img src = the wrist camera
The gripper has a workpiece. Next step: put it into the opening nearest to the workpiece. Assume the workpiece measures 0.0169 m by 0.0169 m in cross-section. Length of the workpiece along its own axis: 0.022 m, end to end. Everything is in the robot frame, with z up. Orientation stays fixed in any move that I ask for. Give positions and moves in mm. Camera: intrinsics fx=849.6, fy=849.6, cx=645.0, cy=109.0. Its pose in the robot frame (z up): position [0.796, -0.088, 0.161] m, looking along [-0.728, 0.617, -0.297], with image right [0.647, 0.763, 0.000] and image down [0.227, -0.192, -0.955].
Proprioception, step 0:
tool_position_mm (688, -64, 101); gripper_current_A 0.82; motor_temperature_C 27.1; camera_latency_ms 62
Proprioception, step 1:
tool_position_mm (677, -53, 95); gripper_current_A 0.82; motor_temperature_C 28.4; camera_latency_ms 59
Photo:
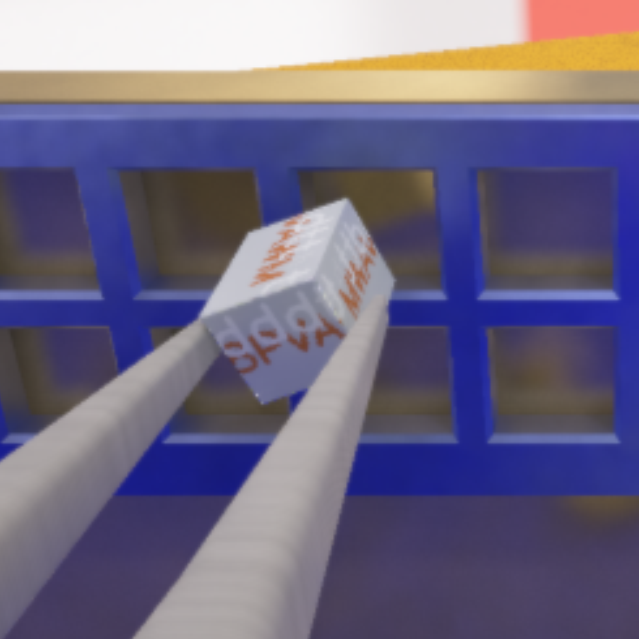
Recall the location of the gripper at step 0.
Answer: (688, -64, 101)

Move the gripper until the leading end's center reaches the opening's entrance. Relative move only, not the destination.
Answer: (-3, 9, 0)

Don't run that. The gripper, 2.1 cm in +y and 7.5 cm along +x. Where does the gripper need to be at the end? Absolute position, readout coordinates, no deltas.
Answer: (752, -32, 95)
